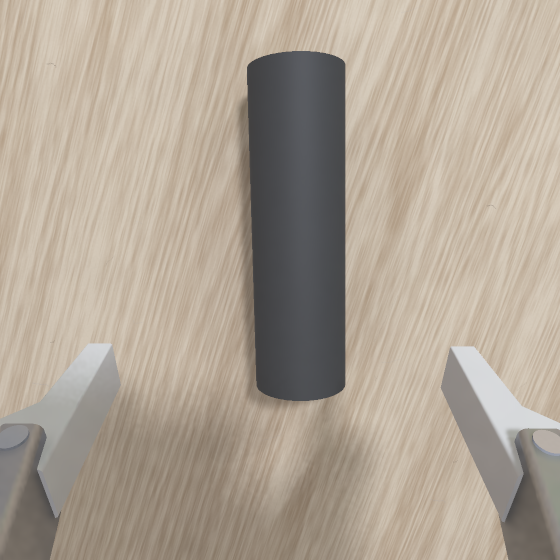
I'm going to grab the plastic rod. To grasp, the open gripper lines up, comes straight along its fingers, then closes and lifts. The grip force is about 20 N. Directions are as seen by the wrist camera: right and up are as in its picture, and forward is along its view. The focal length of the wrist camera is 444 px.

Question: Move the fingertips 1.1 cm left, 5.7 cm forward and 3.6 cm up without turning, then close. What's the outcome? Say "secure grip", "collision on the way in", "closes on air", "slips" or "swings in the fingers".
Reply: secure grip

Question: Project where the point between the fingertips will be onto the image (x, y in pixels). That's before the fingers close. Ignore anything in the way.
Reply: [249, 230]

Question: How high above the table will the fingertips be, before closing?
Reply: 1.8 cm

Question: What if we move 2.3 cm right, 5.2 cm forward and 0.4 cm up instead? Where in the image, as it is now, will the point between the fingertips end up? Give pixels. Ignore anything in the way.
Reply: [350, 325]

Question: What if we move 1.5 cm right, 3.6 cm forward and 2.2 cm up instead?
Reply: [332, 270]
